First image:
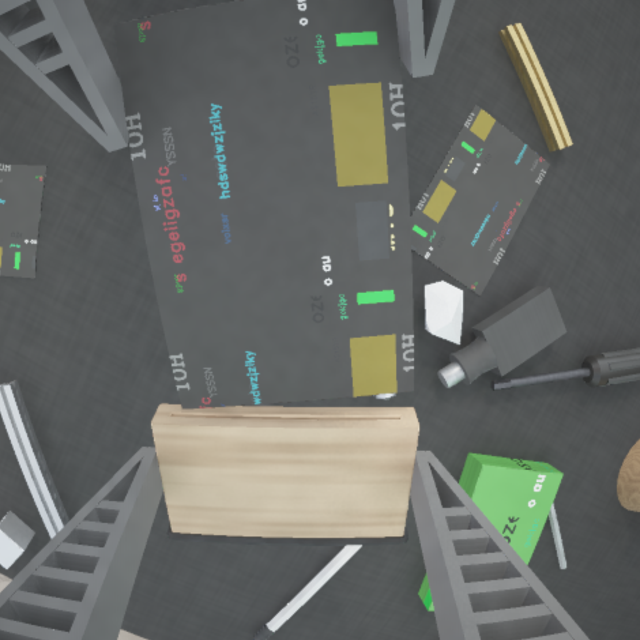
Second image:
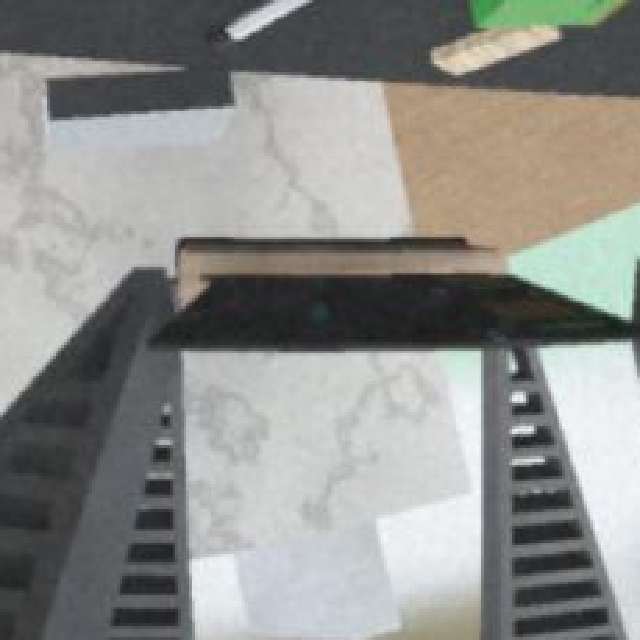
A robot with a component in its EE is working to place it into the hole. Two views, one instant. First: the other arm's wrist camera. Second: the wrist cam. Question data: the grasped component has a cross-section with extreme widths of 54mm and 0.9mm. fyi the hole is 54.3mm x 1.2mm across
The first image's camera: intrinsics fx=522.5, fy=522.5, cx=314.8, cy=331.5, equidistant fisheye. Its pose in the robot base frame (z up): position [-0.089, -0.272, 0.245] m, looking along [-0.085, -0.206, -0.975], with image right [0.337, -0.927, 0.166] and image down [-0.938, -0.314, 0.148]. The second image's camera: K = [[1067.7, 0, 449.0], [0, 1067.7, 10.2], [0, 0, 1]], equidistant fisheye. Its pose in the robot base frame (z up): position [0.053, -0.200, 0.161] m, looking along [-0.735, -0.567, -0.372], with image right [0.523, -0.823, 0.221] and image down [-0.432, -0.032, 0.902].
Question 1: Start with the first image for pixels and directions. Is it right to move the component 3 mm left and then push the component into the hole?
No. Swing the component's tail end 6 degrees right, pivoting on its tip. Then make that move, and guide it straight in.

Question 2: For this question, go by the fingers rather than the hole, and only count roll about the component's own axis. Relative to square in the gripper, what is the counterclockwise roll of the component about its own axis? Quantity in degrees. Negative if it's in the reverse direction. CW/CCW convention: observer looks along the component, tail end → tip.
-1
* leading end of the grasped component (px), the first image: (296, 401)
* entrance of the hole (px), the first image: (284, 417)
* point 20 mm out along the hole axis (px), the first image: (283, 338)
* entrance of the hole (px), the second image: (348, 277)
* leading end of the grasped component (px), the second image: (366, 279)
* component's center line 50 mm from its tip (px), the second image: (385, 309)
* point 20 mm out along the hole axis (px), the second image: (364, 286)
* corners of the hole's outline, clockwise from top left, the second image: (207, 274), (484, 271), (484, 277), (207, 280)
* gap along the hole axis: 4 mm
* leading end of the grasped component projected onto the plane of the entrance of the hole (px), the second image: (363, 277)
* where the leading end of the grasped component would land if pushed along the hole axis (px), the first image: (296, 417)
